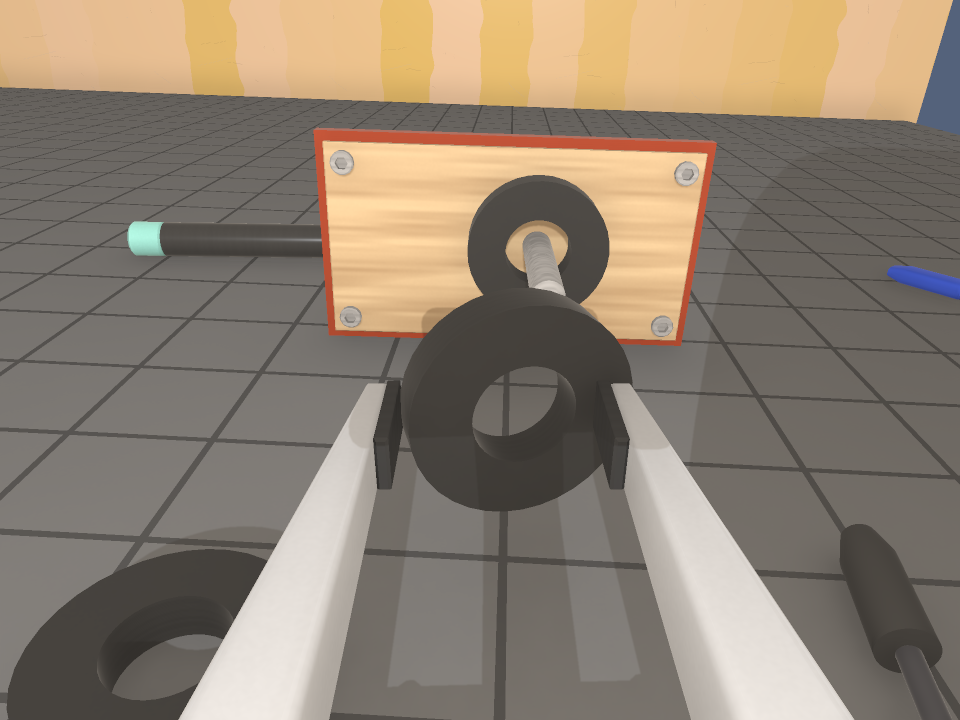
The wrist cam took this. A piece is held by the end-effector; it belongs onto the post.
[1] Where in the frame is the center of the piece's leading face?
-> (509, 391)

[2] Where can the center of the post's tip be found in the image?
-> (548, 299)

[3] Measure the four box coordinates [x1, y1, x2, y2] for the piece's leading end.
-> [399, 287, 611, 483]

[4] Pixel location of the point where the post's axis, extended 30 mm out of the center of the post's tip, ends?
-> (560, 352)

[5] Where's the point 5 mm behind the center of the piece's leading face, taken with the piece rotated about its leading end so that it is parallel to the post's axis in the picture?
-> (510, 405)

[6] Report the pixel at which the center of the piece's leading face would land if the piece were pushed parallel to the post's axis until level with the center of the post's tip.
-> (503, 302)

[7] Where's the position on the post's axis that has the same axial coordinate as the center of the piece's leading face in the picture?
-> (568, 388)

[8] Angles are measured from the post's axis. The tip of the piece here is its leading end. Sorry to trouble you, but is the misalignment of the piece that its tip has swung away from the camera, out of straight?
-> No

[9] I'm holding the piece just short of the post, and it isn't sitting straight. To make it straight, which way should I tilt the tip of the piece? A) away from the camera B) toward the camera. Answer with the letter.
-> A

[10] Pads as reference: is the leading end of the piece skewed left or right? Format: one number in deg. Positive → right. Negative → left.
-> -16.0

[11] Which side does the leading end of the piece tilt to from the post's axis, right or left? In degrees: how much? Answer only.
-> left, 16.1°

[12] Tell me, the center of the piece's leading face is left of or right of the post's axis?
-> left

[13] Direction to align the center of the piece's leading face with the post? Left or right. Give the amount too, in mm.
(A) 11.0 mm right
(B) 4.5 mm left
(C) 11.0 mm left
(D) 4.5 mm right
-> A
